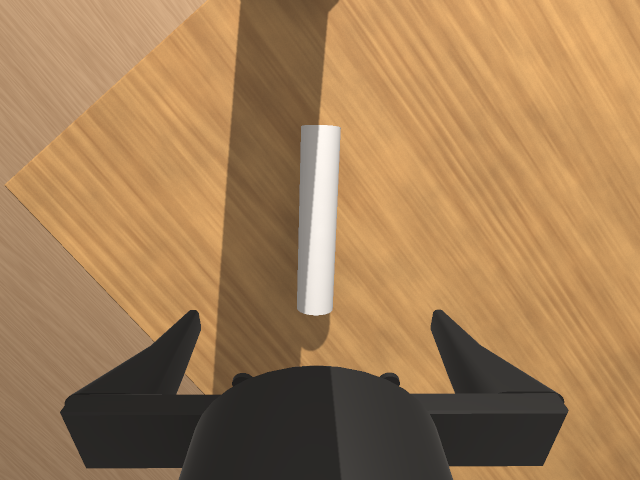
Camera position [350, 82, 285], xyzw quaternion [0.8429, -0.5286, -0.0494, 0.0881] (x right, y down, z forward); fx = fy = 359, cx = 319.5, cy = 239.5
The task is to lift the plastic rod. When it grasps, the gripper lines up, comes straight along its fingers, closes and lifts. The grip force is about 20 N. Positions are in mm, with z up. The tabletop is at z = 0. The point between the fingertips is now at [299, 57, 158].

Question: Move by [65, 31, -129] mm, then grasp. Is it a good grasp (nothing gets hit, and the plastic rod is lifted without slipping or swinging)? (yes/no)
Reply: no

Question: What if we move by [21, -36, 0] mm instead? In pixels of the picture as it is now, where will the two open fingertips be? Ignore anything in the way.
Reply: [310, 311] and [542, 310]

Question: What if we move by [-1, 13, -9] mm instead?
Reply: [177, 299] and [396, 299]
